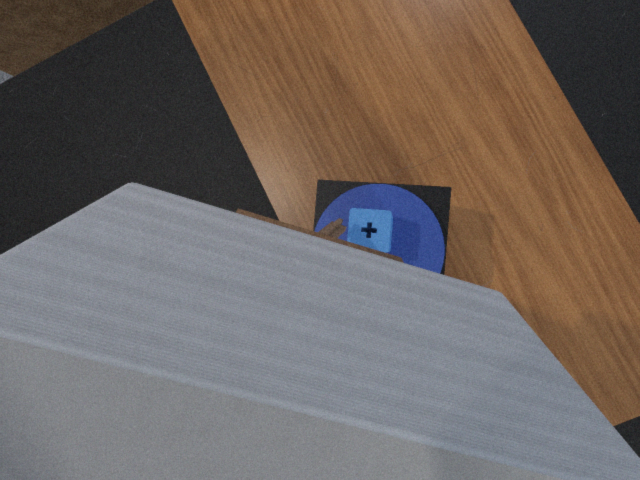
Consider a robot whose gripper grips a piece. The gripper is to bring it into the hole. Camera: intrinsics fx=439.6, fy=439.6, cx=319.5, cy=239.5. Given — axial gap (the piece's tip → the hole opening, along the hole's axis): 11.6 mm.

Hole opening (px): (368, 230)
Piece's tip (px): (338, 225)
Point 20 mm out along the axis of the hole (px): (365, 228)
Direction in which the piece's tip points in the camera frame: [0.29, -0.25, 0.92]
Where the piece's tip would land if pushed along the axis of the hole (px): (342, 227)
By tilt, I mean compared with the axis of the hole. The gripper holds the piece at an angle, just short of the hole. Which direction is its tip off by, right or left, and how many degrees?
Right, 7 degrees
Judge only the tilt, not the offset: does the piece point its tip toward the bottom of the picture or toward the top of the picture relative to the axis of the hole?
Up
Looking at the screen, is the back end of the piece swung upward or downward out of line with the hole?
downward
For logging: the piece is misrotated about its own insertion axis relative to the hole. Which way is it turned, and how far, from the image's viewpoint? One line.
clockwise 18 degrees
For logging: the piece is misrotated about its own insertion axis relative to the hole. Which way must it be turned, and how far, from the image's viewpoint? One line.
counterclockwise 18 degrees
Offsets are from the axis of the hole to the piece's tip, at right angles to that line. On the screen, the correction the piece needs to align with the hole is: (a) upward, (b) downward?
(b) downward
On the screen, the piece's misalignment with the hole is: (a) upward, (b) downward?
(a) upward
